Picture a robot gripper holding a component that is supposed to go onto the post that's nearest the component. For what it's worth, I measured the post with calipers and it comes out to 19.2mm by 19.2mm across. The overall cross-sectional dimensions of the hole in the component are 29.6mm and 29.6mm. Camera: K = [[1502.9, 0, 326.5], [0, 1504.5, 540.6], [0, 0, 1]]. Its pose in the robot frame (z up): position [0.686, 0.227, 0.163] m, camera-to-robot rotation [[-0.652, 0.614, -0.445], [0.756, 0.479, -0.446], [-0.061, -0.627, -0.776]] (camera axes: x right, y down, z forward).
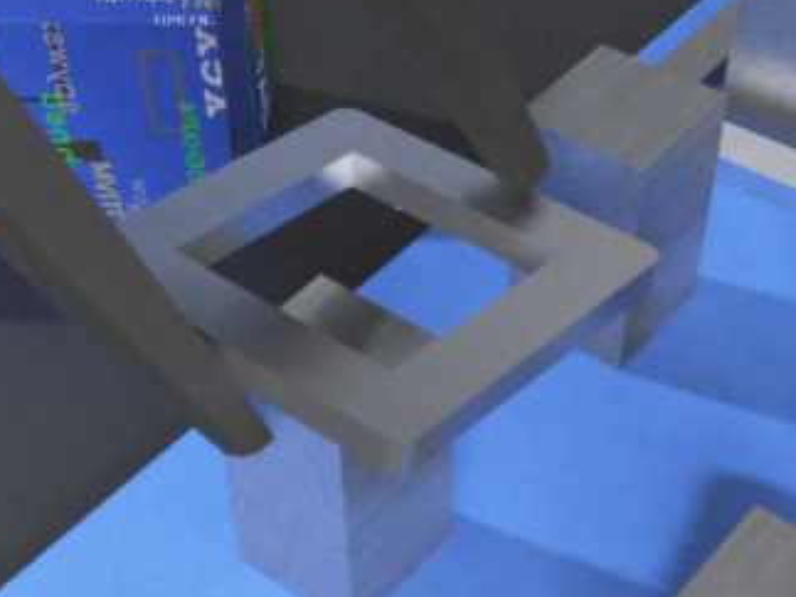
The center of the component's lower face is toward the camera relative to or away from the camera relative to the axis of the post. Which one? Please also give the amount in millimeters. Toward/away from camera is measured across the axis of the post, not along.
4.2 mm away
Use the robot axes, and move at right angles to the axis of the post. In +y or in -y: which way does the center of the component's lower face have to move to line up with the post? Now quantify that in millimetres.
0.5 mm -y
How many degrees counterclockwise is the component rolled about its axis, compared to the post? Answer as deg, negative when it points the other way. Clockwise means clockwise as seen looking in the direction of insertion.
0
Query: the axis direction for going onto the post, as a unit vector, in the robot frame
[0.00, 0.00, -1.00]
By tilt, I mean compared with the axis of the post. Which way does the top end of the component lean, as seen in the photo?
Right
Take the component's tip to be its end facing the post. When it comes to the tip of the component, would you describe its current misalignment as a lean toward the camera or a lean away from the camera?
Toward
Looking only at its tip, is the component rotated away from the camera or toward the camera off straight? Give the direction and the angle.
Toward the camera, 7°
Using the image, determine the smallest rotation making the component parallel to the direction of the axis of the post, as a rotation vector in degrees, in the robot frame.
[0, 10, 0]
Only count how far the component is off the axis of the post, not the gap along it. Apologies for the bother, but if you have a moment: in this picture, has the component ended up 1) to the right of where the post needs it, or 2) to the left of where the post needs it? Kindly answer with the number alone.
1
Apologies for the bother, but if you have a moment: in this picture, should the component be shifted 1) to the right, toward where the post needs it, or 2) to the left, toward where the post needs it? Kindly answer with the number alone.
2
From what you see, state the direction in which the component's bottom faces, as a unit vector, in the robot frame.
[0.17, 0.00, -0.98]
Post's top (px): (329, 356)
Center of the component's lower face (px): (367, 285)
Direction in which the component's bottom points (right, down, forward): [-0.05, 0.72, 0.69]
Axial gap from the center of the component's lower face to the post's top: 6.0 mm
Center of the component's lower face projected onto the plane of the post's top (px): (369, 326)
